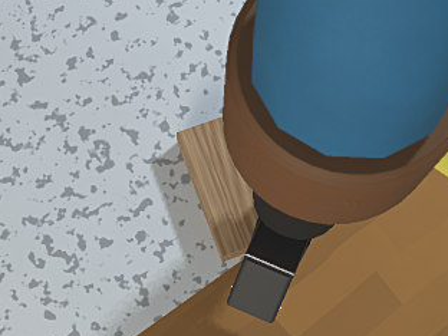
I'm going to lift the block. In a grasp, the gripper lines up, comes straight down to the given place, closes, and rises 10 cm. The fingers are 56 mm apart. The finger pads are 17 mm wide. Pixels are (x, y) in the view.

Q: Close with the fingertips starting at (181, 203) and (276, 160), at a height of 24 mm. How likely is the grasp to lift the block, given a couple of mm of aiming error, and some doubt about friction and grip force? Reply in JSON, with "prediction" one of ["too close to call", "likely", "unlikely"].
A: {"prediction": "unlikely"}
